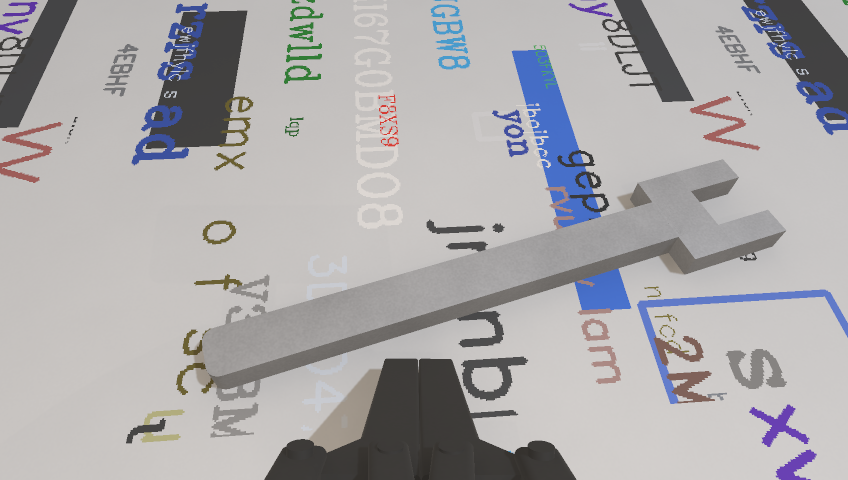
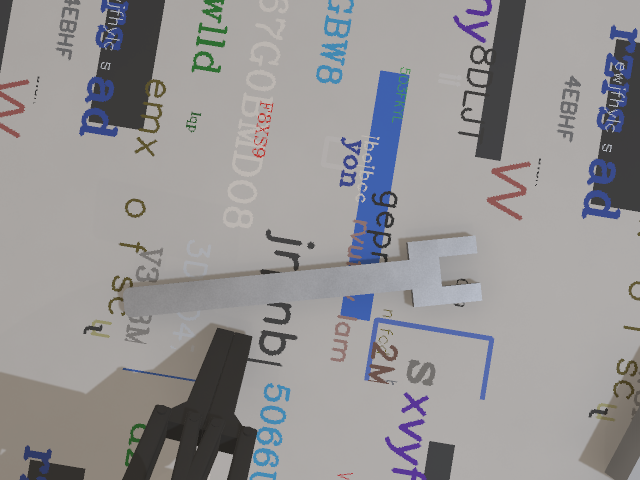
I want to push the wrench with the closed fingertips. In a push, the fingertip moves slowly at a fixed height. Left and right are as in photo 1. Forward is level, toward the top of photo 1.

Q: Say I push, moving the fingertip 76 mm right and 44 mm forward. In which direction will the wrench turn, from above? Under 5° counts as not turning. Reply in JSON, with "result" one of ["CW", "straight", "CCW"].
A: {"result": "straight"}
